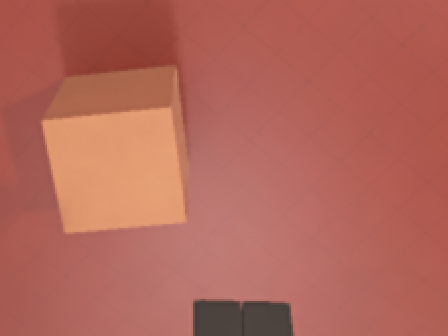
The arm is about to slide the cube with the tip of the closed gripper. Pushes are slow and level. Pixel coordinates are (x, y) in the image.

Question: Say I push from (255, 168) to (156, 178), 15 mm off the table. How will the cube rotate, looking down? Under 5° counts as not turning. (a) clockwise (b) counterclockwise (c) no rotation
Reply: a
